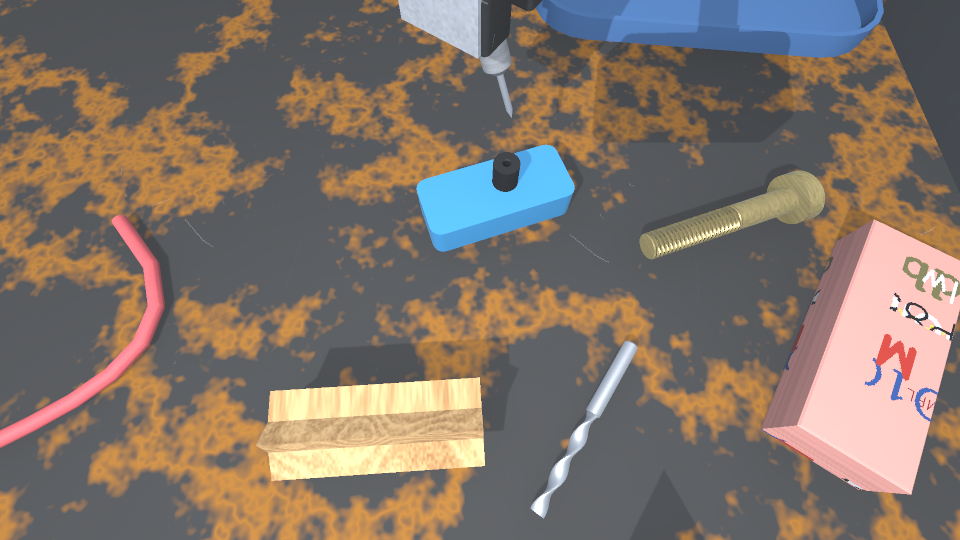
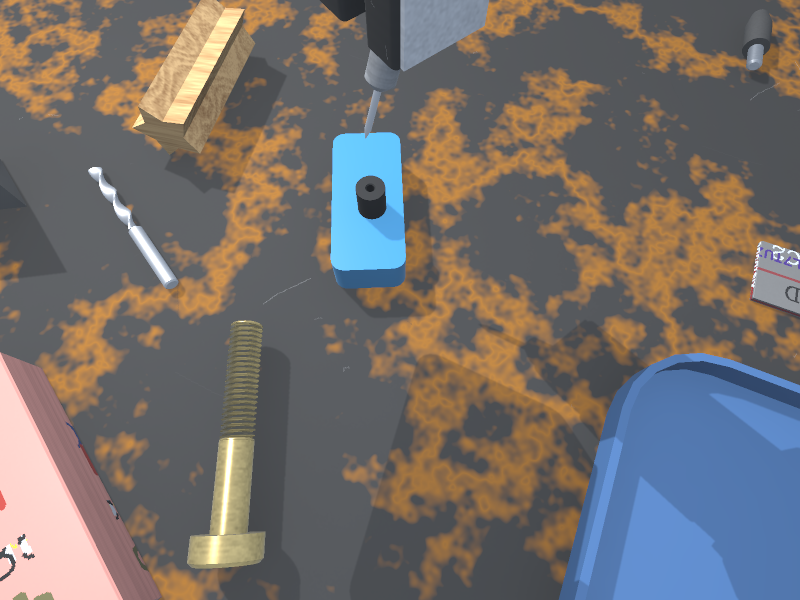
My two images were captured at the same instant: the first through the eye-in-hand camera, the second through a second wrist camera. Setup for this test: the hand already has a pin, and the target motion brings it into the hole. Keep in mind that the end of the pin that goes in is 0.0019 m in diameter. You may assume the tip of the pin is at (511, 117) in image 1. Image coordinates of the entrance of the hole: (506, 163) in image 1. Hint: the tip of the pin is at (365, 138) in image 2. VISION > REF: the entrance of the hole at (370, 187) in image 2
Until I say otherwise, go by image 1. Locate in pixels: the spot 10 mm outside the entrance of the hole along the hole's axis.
(508, 144)
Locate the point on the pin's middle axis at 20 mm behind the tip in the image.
(494, 56)
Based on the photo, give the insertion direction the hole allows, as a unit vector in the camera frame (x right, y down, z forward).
[0.00, 0.39, 0.92]
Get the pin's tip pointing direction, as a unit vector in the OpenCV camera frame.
[0.28, 0.55, 0.79]
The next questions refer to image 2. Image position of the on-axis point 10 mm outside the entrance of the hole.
(368, 167)
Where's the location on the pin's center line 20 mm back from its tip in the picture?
(382, 70)
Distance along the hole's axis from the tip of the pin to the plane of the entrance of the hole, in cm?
2.25 cm
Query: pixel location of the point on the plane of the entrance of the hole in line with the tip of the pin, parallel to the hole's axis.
(370, 187)
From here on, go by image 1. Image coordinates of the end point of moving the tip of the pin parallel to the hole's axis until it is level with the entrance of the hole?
(507, 163)
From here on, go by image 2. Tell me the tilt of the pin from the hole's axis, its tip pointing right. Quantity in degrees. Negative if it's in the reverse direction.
-17
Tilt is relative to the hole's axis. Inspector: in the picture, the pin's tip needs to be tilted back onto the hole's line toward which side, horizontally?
Right
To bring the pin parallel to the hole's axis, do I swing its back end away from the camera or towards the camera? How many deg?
towards, 11 deg
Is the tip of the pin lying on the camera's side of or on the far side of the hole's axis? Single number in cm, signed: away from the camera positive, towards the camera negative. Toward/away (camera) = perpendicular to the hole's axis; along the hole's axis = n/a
-0.01
